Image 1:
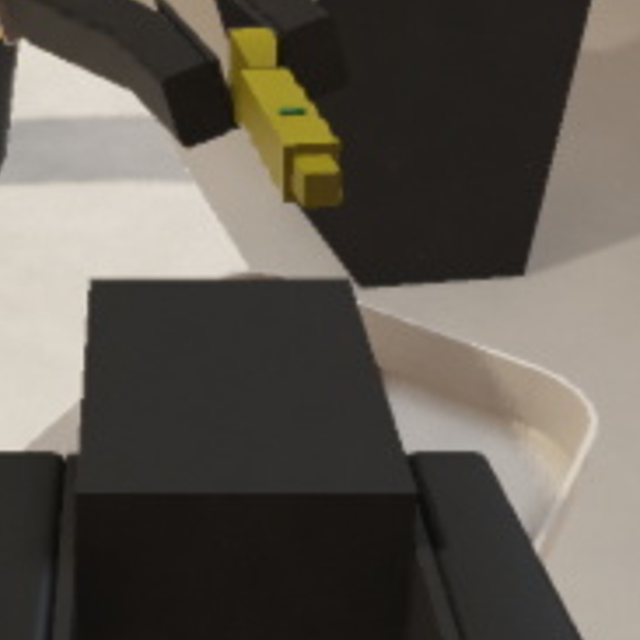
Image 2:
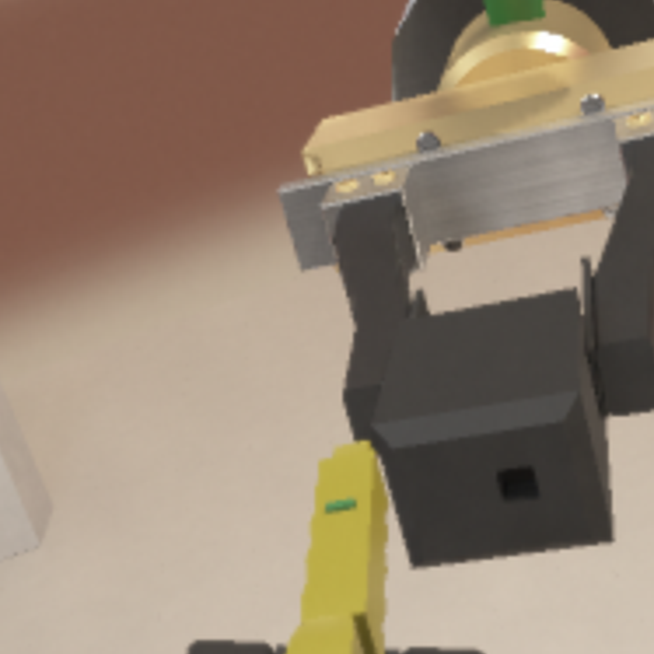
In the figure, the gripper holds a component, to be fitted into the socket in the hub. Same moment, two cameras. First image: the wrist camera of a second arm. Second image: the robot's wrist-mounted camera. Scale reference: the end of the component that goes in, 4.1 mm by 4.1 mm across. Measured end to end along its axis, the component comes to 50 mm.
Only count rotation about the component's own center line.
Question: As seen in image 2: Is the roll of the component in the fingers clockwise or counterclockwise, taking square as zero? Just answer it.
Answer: counterclockwise

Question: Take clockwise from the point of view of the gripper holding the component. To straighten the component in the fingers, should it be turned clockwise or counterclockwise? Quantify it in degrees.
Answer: clockwise, 18°

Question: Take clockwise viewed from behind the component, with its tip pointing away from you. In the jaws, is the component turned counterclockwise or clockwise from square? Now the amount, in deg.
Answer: counterclockwise, 18°
